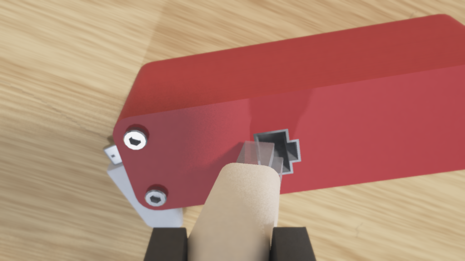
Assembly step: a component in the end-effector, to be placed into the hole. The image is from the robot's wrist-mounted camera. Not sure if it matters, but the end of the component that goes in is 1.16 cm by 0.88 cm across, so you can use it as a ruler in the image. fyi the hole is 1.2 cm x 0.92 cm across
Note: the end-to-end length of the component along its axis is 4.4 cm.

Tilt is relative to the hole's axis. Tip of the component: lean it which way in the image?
Left

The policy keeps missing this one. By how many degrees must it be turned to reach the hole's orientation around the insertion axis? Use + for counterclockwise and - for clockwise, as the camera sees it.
9.8°

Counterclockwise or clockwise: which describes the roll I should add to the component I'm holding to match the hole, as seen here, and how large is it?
Counterclockwise, 9.8°.

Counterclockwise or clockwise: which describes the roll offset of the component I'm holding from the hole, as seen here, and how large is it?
Clockwise, 9.8°.

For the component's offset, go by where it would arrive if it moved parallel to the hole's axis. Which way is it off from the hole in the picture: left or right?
Left

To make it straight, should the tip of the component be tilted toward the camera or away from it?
The tip should be tilted 13.2° toward the camera.

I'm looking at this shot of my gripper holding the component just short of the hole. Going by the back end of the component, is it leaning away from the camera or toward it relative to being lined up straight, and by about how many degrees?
Toward the camera, 13.2°

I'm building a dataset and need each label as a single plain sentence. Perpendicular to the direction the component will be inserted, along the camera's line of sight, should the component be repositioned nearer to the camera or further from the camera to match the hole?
It should be repositioned further from the camera.

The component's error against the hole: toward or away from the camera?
Toward

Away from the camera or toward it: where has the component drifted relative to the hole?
Toward it
